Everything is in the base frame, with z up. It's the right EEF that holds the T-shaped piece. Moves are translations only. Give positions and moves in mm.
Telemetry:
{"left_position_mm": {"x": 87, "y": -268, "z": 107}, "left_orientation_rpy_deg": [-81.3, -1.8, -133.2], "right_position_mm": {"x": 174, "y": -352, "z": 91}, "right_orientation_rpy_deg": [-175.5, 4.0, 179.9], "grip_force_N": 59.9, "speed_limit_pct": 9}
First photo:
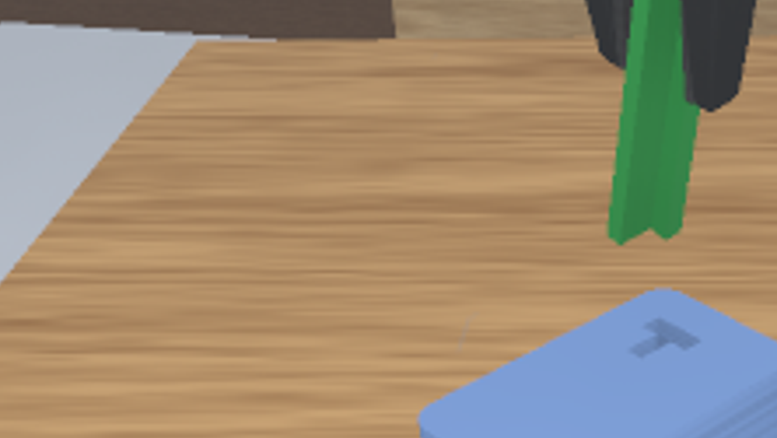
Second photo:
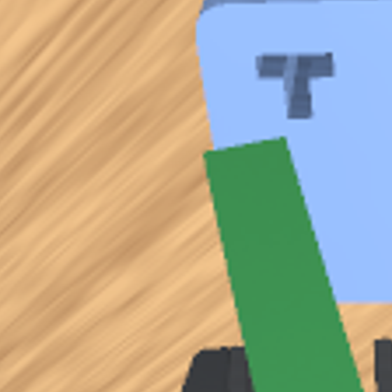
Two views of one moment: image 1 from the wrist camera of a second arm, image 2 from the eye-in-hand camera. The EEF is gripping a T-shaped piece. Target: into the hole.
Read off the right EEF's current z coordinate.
91
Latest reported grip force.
59.9 N
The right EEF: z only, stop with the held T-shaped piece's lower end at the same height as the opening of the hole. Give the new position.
{"x": 174, "y": -352, "z": 74}
